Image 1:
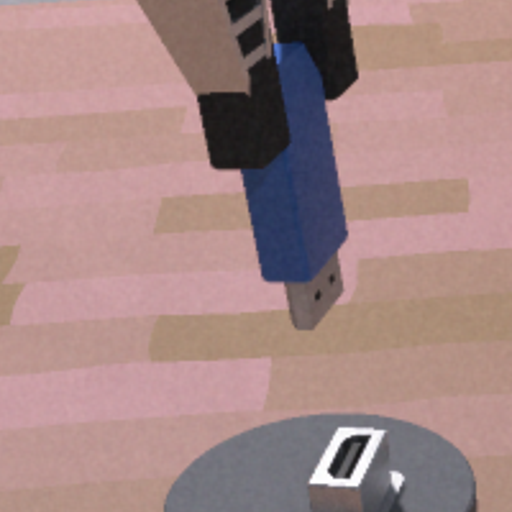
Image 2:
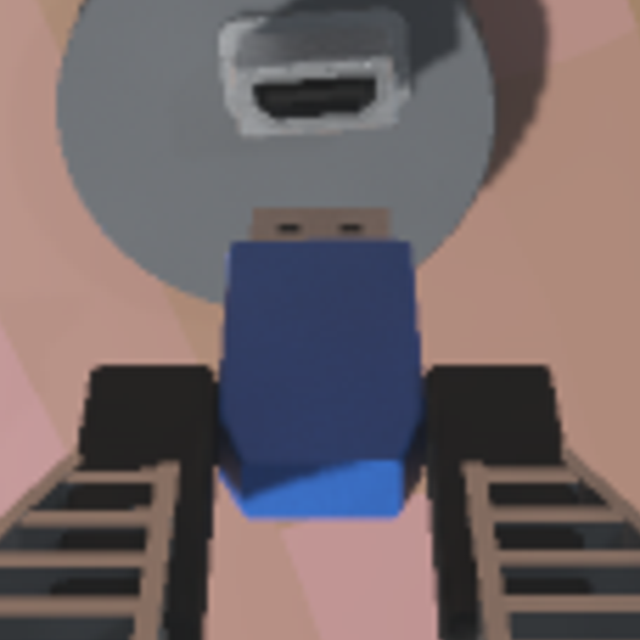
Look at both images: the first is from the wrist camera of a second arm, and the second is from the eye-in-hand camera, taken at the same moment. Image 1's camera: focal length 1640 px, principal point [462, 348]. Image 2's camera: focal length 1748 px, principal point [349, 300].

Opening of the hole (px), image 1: [348, 455]
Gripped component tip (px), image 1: [316, 311]
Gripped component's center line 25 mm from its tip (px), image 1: [289, 164]
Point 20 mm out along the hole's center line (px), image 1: [337, 351]
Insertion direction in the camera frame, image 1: [0.06, 0.88, 0.47]
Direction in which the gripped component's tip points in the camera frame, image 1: [0.13, 0.89, 0.44]
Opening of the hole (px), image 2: [315, 97]
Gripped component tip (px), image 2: [320, 225]
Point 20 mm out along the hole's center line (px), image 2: [317, 171]
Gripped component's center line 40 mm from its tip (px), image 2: [321, 473]
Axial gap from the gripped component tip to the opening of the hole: 27.2 mm
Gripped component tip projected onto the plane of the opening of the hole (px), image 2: [318, 119]
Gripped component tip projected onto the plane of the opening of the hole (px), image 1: [332, 455]
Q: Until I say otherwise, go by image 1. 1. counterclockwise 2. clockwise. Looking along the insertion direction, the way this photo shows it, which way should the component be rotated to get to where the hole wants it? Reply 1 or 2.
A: 1
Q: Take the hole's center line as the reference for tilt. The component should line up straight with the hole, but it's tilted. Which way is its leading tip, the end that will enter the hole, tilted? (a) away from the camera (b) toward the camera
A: b
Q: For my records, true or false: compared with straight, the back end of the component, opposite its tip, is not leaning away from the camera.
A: False
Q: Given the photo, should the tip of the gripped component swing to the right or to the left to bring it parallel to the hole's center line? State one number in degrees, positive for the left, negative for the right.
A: 4
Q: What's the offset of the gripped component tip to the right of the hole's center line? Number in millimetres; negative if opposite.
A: -2.6
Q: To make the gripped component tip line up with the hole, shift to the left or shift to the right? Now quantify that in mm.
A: Right, 2.6 mm
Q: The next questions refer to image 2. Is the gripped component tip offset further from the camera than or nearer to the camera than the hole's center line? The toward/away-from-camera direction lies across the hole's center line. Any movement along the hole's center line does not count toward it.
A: Further
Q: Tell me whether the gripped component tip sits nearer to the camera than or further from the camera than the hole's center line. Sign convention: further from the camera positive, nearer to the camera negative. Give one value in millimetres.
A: 2.7
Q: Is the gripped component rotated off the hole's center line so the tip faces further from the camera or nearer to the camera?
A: Nearer
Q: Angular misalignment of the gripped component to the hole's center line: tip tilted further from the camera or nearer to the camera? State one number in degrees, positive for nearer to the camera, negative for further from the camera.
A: 4
